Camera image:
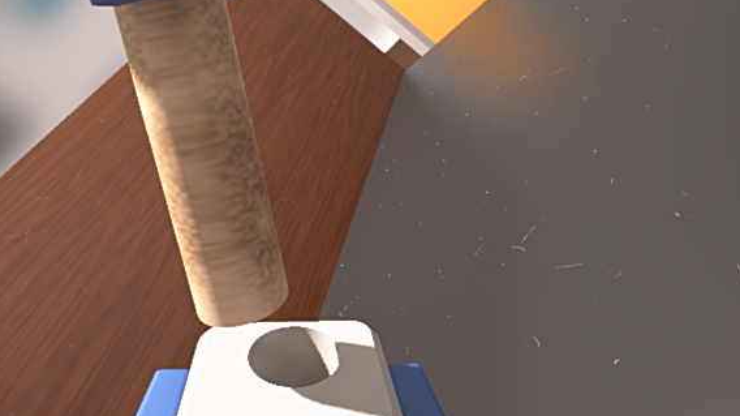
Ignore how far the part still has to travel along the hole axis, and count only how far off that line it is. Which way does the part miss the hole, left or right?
left

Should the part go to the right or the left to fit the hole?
It should go to the right.

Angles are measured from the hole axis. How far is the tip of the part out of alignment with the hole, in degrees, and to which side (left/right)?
10.5 degrees, right

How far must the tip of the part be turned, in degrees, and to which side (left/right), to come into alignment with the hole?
10.5 degrees, left

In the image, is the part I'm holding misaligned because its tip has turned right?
Yes
